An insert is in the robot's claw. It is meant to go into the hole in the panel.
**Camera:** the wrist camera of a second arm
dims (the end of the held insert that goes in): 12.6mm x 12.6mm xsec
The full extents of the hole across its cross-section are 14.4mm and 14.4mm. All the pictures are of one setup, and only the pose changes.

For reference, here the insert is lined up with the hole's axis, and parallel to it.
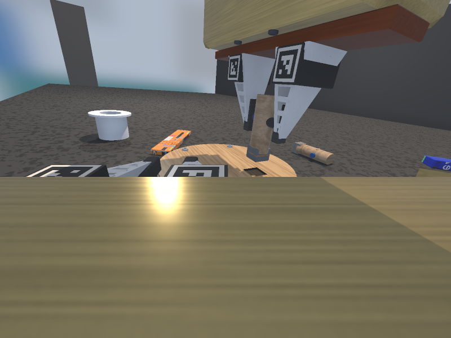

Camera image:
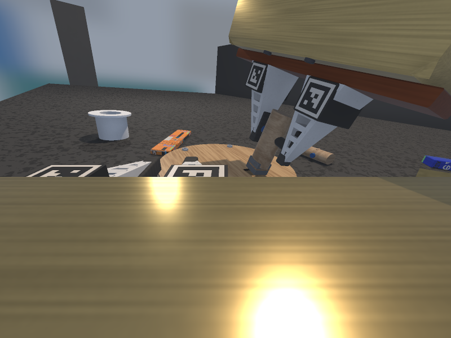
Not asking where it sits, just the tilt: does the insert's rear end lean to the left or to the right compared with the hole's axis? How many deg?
right, 14°
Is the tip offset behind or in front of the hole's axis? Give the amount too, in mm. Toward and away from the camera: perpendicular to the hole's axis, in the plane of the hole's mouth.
in front, 3 mm
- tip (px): (256, 170)

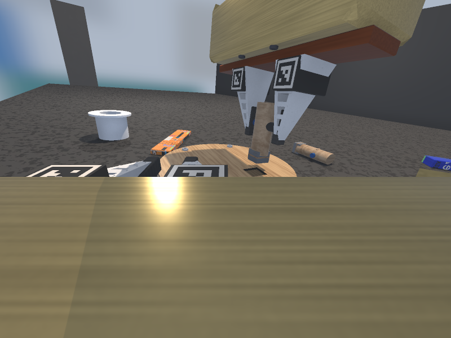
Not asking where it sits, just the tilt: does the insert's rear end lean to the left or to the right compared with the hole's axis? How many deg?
left, 1°
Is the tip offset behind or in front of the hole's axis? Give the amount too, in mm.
behind, 10 mm
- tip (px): (257, 160)

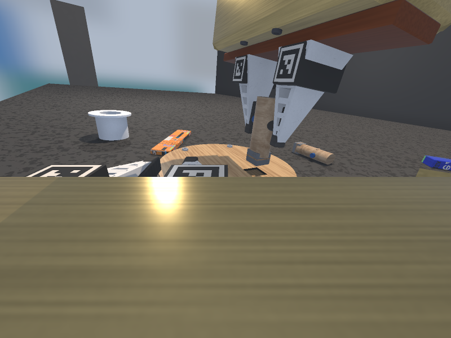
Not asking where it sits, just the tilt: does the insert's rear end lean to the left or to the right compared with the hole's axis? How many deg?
0°
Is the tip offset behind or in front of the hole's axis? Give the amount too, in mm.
in front, 5 mm
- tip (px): (257, 162)

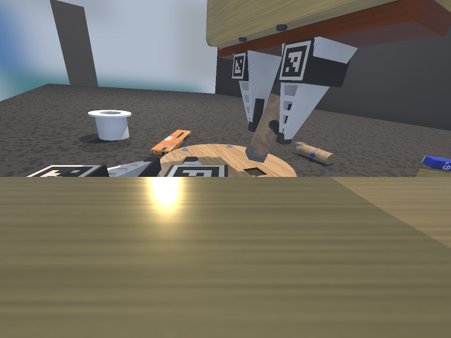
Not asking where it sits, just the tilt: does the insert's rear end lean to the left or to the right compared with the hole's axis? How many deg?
right, 14°
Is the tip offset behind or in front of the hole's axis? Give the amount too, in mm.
in front, 2 mm
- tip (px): (253, 157)
